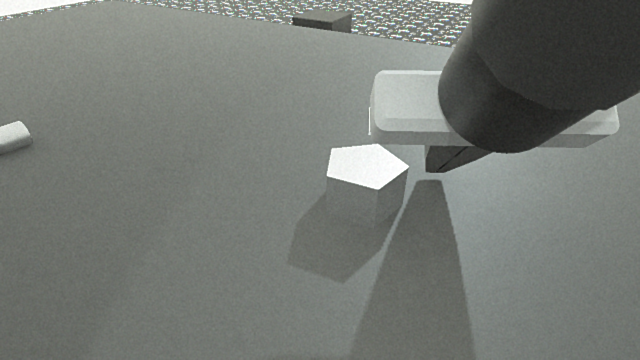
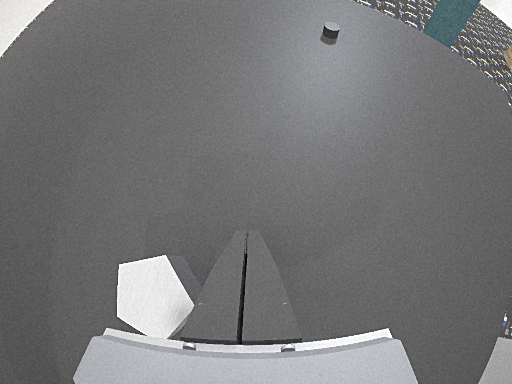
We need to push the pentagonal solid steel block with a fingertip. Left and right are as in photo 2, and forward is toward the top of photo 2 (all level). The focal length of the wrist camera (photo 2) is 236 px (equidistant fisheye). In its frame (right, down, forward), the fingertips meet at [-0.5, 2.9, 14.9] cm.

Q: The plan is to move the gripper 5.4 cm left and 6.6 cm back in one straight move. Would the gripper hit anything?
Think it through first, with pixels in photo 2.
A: Path of the gripper's tip: [248, 238] to [168, 330]
Height above the table: 0.8 cm to 0.8 cm
After 2.1 cm, a finger hits the pentagonal solid steel block at [195, 306].
Answer: Yes

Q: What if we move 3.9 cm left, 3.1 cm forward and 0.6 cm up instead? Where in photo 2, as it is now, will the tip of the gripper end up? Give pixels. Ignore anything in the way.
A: [190, 189]

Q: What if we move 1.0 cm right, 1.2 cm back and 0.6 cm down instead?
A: [263, 256]
